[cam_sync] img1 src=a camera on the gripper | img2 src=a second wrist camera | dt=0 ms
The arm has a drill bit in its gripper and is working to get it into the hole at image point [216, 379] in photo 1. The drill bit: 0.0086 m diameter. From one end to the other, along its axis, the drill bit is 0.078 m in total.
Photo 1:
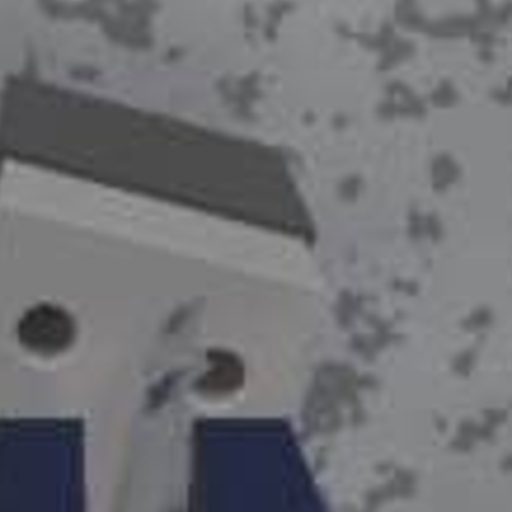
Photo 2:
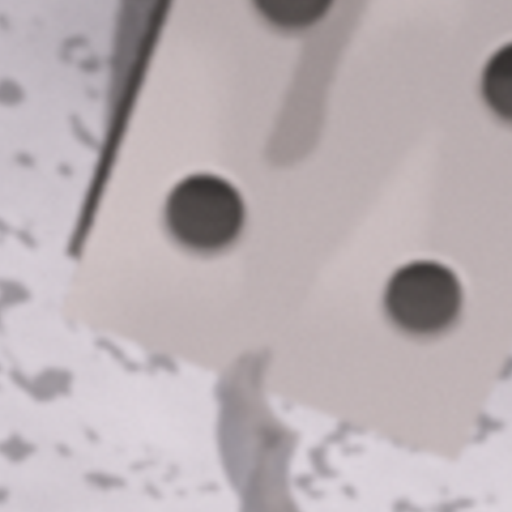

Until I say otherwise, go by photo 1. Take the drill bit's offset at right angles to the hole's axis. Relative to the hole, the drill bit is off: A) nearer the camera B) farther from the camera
A

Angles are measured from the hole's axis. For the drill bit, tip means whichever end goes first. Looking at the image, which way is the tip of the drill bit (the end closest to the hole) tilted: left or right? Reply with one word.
right

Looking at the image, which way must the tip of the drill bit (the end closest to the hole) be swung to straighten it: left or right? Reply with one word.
left

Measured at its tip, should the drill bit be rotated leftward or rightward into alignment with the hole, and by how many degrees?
Leftward, 8°

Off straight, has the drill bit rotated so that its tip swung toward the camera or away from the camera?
Away from the camera

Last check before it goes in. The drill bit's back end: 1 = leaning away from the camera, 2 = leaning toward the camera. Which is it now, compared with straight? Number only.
2

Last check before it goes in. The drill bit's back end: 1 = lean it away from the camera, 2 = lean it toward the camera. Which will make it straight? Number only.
1

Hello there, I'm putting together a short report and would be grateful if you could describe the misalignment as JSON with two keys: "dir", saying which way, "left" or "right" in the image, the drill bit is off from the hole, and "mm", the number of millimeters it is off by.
{"dir": "left", "mm": 2}

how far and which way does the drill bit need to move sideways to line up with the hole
2 mm right
